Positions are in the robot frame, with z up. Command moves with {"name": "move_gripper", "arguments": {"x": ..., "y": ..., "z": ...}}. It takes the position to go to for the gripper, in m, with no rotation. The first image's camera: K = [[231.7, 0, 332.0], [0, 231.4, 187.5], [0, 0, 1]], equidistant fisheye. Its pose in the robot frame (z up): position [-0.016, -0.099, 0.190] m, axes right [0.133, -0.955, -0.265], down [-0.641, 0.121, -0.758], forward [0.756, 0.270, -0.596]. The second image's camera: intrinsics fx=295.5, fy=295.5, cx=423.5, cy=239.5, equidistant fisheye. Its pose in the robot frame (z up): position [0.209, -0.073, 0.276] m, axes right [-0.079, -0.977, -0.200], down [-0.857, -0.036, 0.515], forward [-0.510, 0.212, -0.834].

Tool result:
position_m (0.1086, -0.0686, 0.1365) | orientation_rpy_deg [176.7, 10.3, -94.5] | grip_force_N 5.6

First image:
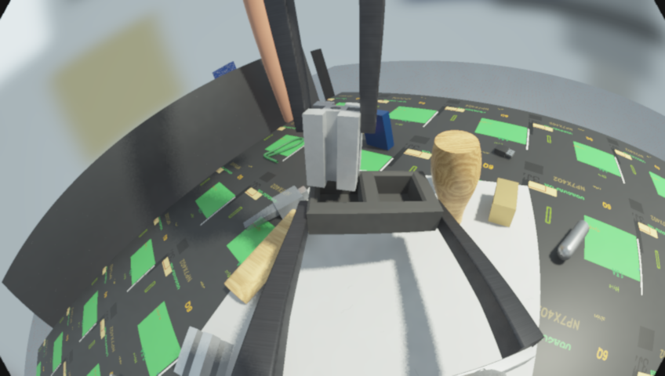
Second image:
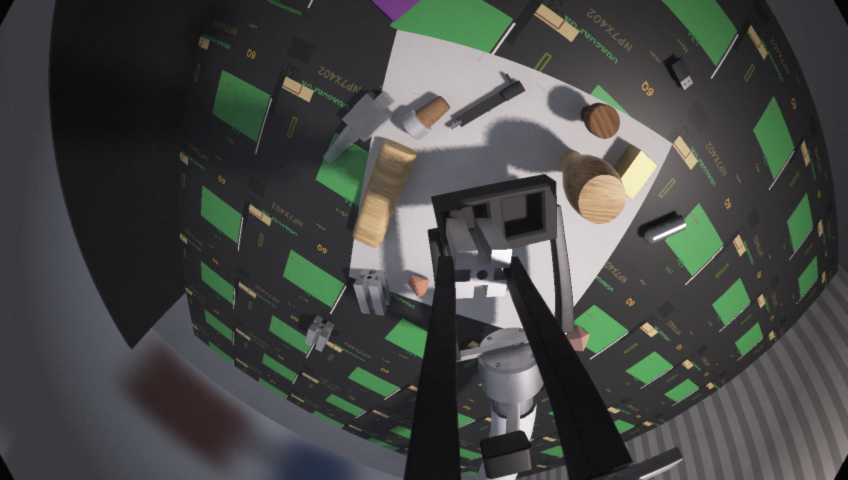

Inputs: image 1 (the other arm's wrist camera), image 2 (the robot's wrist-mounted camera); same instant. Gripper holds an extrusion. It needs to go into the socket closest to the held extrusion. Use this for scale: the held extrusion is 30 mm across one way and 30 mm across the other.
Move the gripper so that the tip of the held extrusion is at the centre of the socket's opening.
{"name": "move_gripper", "arguments": {"x": 0.1110, "y": -0.0684, "z": 0.1256}}

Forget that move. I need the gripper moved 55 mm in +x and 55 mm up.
{"name": "move_gripper", "arguments": {"x": 0.1636, "y": -0.0686, "z": 0.1915}}
